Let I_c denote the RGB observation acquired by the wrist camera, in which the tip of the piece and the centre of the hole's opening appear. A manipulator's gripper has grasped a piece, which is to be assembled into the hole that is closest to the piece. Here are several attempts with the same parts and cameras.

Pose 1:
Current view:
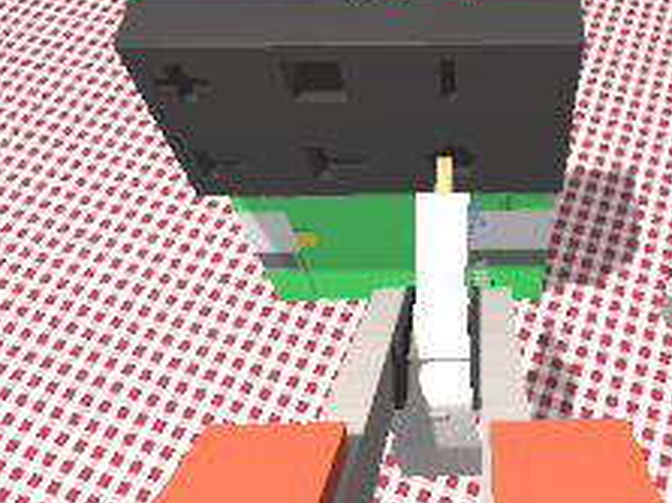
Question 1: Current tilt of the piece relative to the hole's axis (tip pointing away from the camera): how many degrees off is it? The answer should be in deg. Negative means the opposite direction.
0.0

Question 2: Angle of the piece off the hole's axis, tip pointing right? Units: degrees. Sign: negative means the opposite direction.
0.0

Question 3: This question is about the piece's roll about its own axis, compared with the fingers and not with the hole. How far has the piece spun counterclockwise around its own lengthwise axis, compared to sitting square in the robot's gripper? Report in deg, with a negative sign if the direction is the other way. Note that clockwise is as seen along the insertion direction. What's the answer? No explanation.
0.0
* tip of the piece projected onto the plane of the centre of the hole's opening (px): (447, 81)
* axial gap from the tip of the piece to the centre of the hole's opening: 29.6 mm

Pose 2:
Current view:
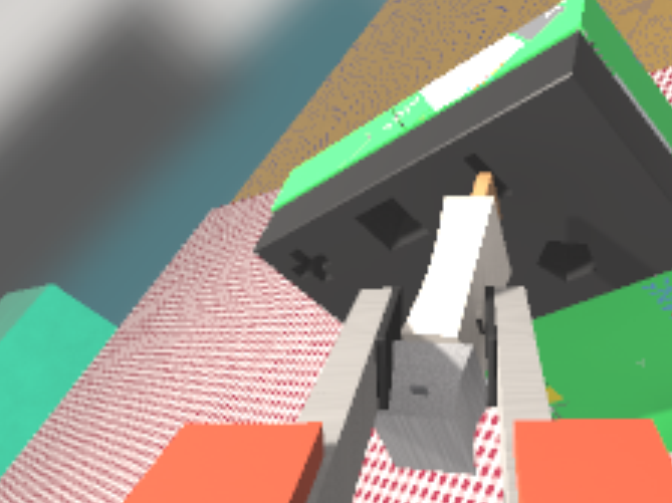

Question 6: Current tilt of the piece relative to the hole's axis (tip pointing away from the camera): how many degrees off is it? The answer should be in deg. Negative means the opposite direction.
-2.1

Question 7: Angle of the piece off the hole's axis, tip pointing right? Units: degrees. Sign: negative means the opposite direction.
0.5

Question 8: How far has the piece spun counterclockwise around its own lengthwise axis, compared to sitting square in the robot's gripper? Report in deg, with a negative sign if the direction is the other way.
10.3
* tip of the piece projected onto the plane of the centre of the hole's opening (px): (494, 179)
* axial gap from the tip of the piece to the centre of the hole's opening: 5.9 mm

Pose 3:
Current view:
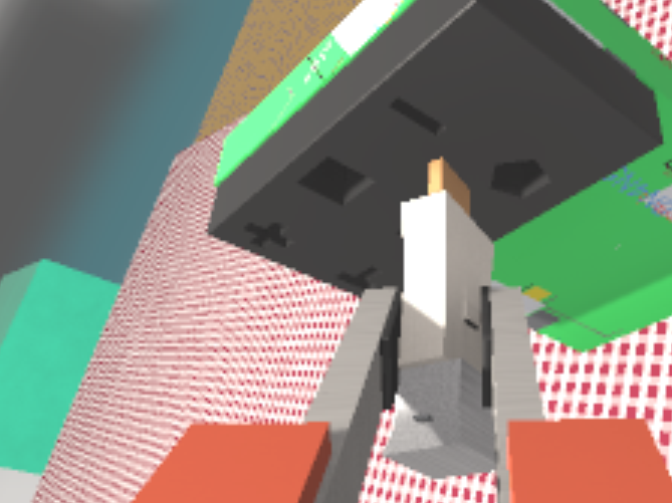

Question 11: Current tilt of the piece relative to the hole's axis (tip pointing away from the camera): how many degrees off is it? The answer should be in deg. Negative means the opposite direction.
-2.3

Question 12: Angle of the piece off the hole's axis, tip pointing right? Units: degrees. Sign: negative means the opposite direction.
-0.7

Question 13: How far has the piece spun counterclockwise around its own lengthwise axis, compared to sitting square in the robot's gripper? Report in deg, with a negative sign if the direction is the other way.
25.2
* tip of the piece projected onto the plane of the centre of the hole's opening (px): (451, 137)
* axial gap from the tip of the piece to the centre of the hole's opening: 11.8 mm

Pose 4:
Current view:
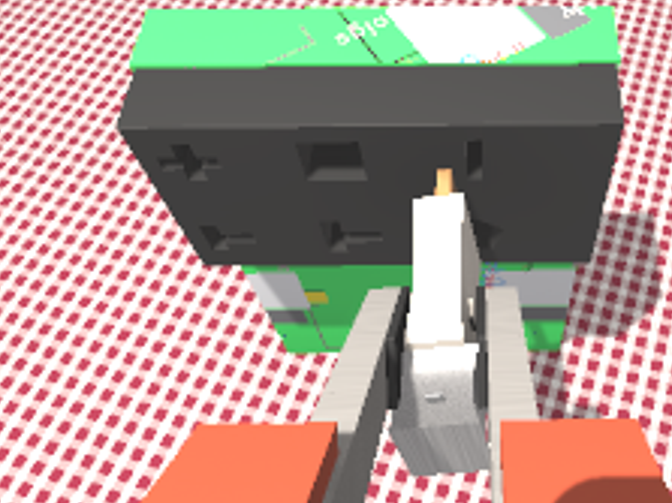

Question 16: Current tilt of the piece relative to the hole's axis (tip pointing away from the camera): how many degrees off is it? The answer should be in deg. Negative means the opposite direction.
9.1

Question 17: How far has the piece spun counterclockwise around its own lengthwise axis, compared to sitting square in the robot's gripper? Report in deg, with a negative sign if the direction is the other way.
8.8
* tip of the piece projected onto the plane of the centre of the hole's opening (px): (449, 172)
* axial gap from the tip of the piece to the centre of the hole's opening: 5.1 mm
